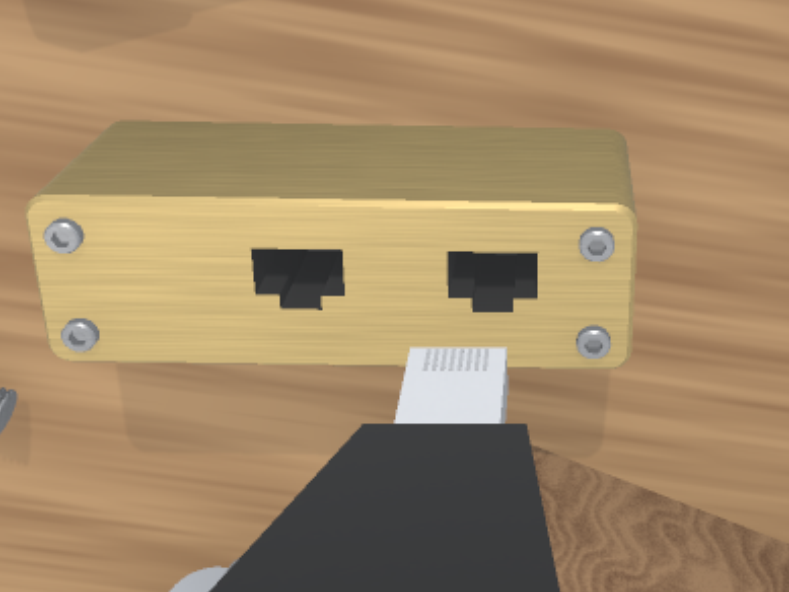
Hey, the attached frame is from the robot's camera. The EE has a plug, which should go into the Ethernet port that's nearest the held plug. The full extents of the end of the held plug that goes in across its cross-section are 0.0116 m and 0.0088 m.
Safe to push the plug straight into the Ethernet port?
Not yet. Swing the plug's tail end 6° towards the camera, pivoting on its tip. Shift the plug 2 mm right and 3 mm towards the camera. Then slide it straight in.
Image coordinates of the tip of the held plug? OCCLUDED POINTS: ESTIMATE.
(459, 367)
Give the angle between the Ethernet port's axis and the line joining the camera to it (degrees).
33
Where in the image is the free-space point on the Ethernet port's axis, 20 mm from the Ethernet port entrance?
(480, 371)
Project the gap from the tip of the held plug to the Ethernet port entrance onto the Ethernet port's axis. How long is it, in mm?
16 mm
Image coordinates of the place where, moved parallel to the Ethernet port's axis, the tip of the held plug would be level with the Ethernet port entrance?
(472, 290)
